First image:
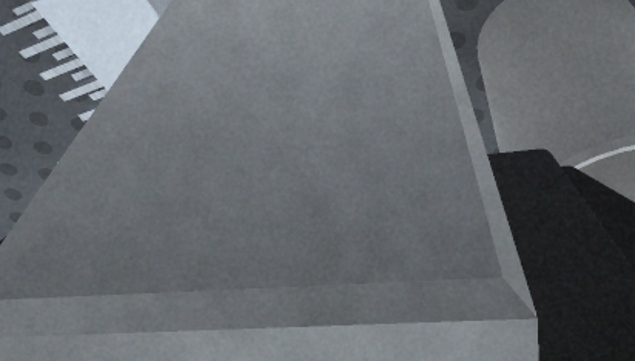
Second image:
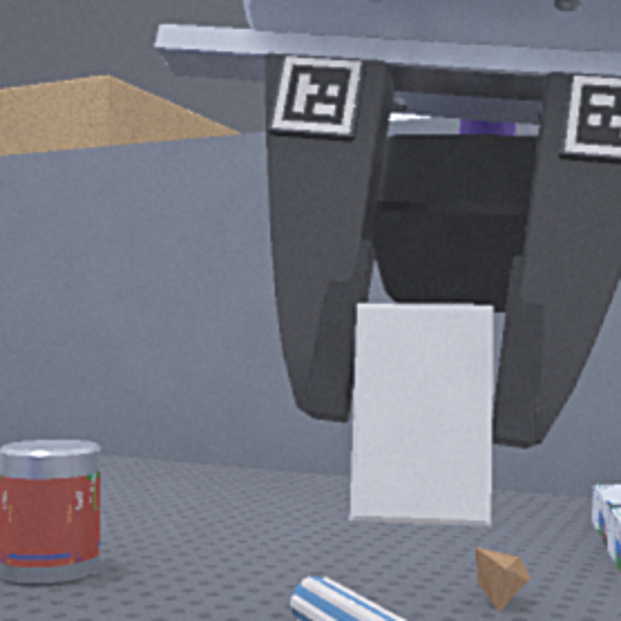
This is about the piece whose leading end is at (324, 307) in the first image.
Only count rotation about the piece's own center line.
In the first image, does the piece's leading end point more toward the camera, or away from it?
away

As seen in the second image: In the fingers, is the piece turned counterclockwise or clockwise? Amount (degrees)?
counterclockwise, 7 deg
